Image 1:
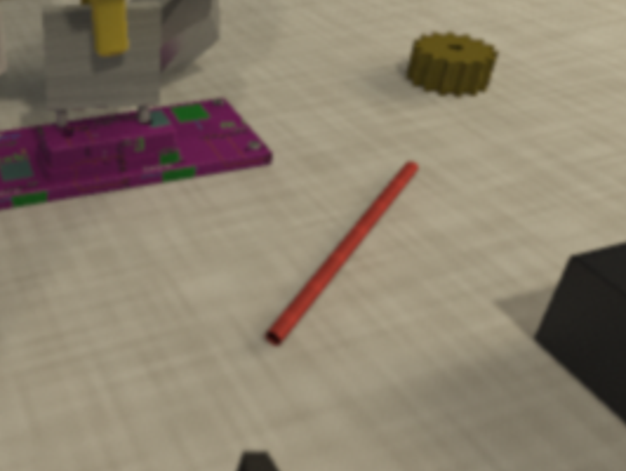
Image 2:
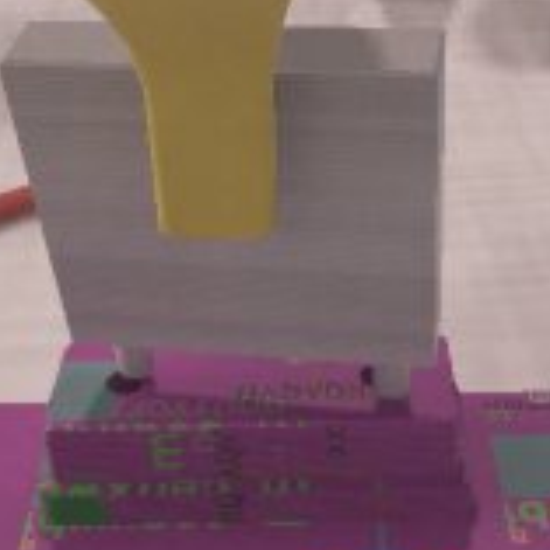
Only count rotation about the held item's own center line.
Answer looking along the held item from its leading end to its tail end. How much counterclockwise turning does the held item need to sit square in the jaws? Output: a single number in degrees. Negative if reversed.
-9.8
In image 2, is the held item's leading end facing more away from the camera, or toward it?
Away
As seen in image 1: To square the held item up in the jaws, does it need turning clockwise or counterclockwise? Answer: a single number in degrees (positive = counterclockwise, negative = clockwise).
9.8
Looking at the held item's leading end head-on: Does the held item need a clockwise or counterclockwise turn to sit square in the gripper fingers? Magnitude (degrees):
9.8° clockwise
